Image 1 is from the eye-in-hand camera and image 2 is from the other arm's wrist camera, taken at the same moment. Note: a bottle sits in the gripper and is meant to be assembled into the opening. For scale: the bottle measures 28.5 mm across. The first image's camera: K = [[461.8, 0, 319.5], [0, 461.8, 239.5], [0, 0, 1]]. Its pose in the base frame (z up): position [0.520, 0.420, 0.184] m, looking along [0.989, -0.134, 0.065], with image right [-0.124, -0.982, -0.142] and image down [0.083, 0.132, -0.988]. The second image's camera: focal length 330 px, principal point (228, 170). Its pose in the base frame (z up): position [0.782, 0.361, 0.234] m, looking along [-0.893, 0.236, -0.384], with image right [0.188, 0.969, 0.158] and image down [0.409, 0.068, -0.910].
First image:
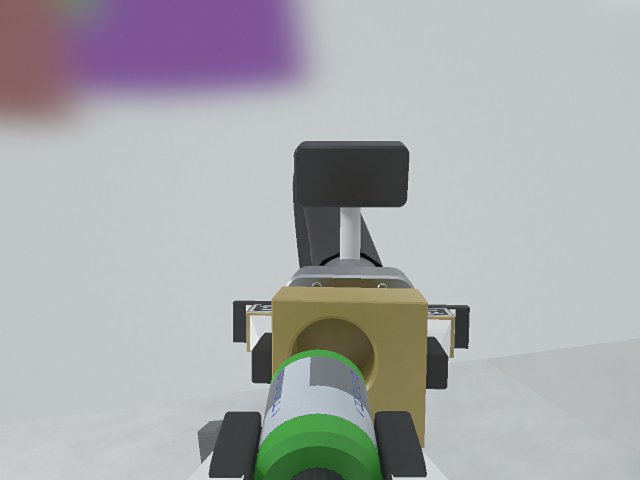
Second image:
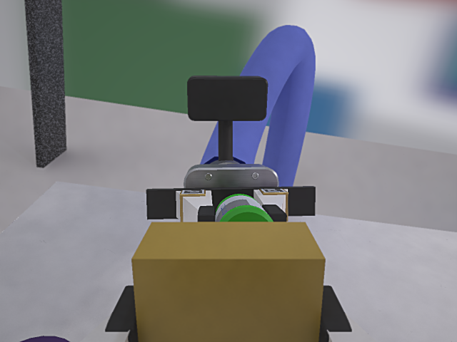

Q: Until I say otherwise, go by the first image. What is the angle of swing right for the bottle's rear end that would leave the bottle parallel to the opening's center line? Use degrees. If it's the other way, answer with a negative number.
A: -5
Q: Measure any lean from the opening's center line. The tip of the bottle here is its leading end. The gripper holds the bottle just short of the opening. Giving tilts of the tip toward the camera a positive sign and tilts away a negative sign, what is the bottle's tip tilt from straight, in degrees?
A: +9°
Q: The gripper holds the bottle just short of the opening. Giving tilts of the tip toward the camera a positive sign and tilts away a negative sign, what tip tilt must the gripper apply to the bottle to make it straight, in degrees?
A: -9°
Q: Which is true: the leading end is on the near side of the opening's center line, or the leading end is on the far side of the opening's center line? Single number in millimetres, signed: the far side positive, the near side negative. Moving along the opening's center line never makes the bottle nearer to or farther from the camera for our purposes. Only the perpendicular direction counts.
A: -0.4
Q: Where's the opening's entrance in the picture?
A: (332, 360)
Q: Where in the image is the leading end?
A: (317, 390)
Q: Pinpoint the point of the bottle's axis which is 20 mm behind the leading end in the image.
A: (317, 433)
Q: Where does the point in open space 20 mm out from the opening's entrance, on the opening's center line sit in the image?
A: (330, 382)
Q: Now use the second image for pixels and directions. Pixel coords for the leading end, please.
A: (247, 237)
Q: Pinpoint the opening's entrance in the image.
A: (243, 274)
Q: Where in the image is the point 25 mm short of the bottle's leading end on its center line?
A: (241, 224)
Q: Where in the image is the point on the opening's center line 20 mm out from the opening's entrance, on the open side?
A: (241, 248)
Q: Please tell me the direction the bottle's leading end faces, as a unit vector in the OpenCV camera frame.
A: [0.07, 0.10, -0.99]
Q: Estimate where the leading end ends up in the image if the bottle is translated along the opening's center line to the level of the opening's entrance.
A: (251, 272)
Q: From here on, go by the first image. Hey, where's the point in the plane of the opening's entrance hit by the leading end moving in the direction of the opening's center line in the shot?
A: (323, 358)
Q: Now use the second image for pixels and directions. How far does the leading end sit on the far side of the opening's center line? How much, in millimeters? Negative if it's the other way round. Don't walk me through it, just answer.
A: -0.5
